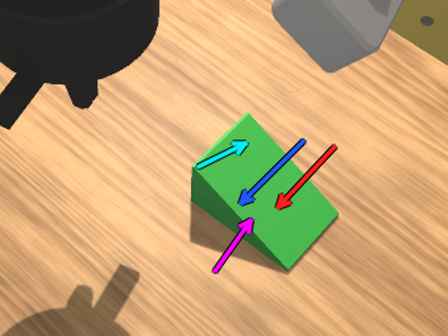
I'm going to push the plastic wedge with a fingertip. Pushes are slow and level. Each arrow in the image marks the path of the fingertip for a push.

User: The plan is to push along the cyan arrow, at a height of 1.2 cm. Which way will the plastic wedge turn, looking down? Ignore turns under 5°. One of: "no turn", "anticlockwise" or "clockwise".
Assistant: clockwise
